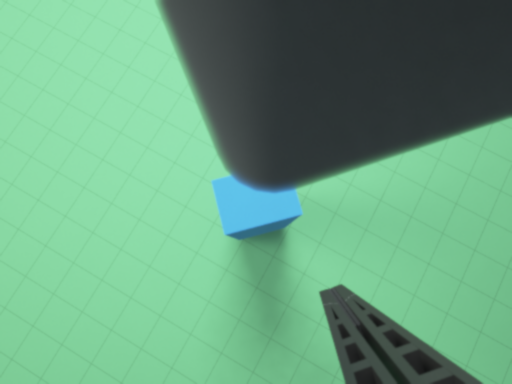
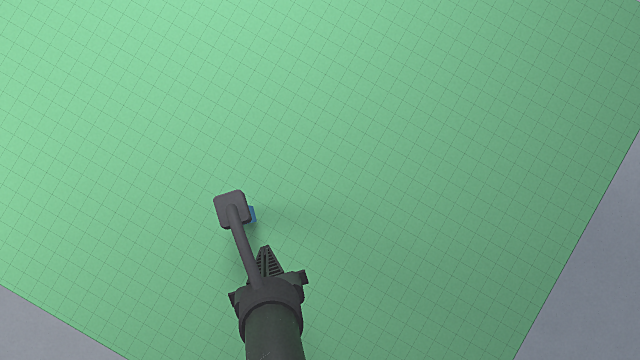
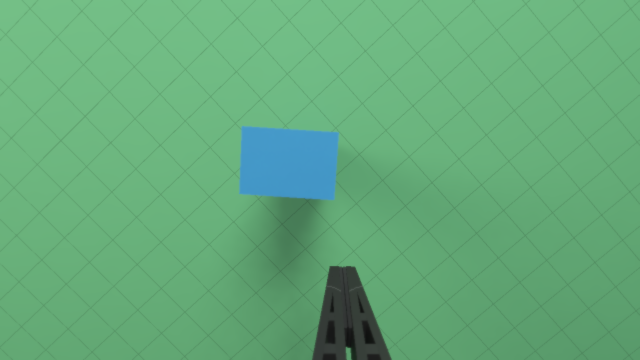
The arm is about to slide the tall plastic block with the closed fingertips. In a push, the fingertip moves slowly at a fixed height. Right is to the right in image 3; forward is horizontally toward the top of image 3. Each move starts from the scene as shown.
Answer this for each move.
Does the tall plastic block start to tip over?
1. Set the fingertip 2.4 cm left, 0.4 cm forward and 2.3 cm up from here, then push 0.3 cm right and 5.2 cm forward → Yes.
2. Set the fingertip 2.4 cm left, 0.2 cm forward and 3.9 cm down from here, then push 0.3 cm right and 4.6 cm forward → No.
